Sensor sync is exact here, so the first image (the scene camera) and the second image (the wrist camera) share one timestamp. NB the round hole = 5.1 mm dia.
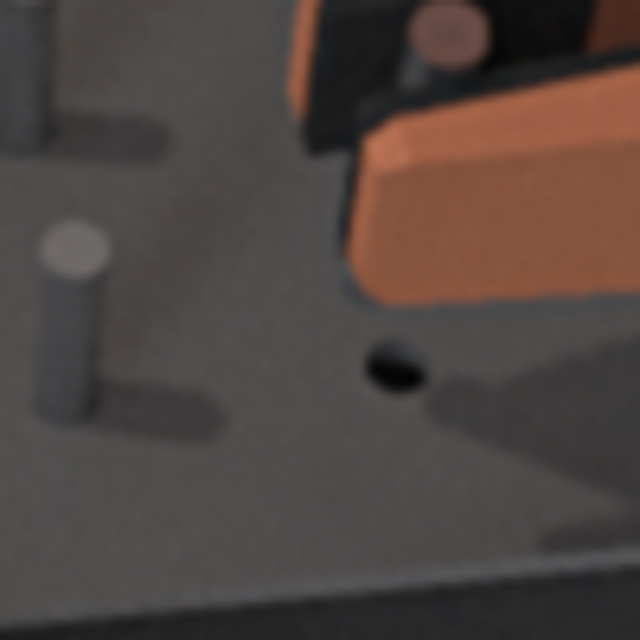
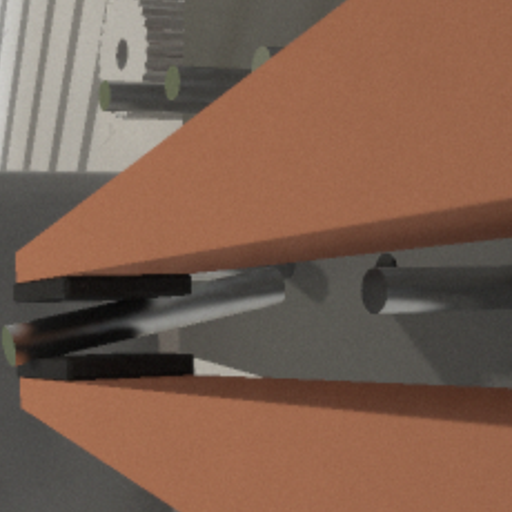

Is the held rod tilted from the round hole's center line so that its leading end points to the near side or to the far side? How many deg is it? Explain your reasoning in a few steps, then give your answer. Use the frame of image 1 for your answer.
If it were straight, the held rod would be seen about 36° from end-on
It's seen about 27° from end-on
Its back end leans 36 - 27 = 9° to the near side, so its leading end points to the far side
Final answer: Far side, 9°
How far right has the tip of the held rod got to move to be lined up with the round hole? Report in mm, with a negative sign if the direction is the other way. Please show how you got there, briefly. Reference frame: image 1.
Leading end at (372, 278), round hole at (398, 366)
Gap along the axis ≈ 13.9 mm
Pushed straight in, it lands at (353, 387)
Its miss has a component of 40.3 px left
Scale that way ≈ 13.59 px/mm
Offset = 40.3 / 13.59 = 3.0 mm
Final answer: 3.0
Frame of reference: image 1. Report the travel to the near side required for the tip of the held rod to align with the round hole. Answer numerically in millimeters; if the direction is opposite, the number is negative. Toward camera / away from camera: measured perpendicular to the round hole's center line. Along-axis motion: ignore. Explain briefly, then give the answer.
Image 1: leading end at (372, 278), round hole at (398, 366)
Image 2: leading end at (275, 284), round hole at (386, 273)
Let g be the gap along the axis, d the offset away from image 1's camera, and s the offset to the right in image 1
s ≈ -3.0 mm
In image 1 it looks 5.9 mm out along the axis: 0.58 g + 0.82 d + 0.01 s = 5.9
In image 2 it looks 13.5 mm out along the axis: 0.82 g - 0.22 d - 0.52 s = 13.5
Solving: g = 13.9 mm, d = -2.6 mm
Final answer: -2.6
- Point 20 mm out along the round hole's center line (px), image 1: (429, 204)
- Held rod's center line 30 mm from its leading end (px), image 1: (435, 76)
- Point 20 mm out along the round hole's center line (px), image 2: (246, 275)
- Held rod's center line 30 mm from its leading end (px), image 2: (53, 336)
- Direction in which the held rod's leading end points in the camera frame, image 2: [0.92, -0.22, 0.34]
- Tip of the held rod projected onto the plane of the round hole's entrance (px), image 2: (369, 282)
